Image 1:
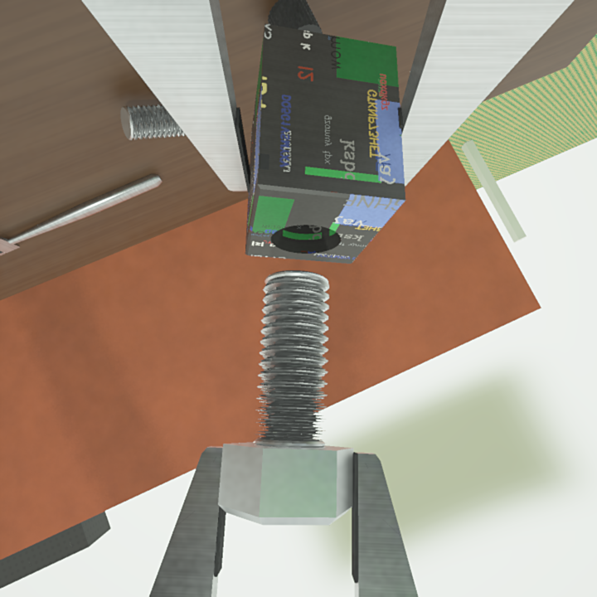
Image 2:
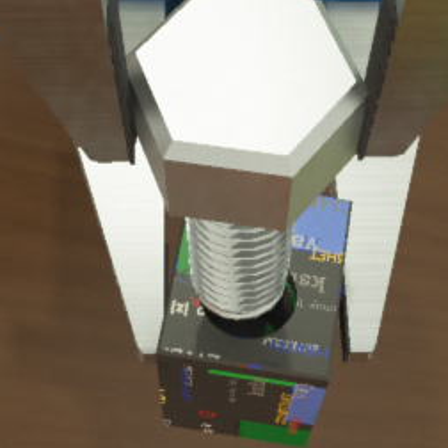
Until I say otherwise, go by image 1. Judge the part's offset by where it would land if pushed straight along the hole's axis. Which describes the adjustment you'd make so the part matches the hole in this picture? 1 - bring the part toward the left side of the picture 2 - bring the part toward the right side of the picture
2
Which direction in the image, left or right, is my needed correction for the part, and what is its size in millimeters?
Right, 2.1 mm
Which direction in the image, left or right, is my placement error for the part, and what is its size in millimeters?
Left, 2.1 mm
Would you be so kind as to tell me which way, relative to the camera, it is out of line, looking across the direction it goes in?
Away from the camera
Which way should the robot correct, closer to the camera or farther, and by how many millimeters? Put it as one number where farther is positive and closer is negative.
-1.9 mm
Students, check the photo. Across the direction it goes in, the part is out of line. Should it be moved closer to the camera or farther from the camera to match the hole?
Closer
